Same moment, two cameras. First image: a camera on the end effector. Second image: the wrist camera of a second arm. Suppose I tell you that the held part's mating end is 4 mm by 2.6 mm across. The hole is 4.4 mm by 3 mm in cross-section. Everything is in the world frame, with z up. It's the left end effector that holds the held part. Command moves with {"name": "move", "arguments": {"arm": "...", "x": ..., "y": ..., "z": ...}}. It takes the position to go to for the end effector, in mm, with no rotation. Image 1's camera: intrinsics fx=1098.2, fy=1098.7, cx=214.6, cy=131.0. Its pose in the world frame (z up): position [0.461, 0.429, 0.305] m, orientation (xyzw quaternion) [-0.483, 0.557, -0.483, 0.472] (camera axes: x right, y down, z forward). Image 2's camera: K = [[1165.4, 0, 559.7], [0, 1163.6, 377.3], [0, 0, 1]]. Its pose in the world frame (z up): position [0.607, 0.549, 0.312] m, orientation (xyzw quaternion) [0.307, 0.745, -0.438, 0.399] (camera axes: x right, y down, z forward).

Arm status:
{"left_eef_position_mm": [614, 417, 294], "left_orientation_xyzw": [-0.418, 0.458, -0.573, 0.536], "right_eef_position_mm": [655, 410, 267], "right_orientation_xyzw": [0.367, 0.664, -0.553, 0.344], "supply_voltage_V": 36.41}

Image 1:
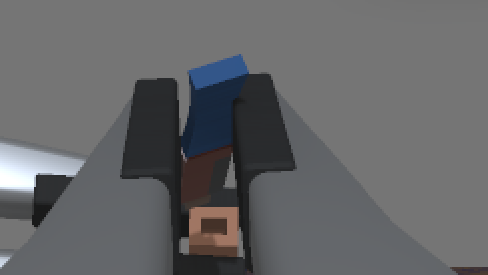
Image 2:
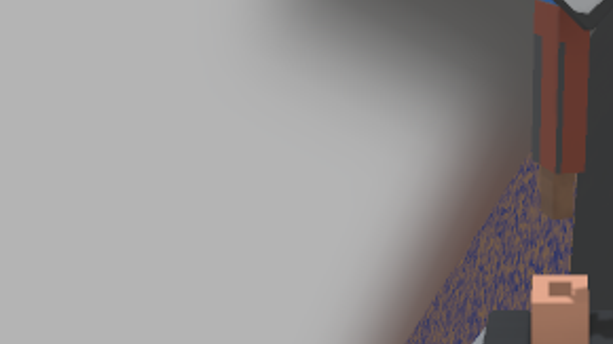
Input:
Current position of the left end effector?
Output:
[614, 417, 294]
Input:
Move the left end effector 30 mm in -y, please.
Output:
{"name": "move", "arguments": {"arm": "left", "x": 614, "y": 387, "z": 294}}
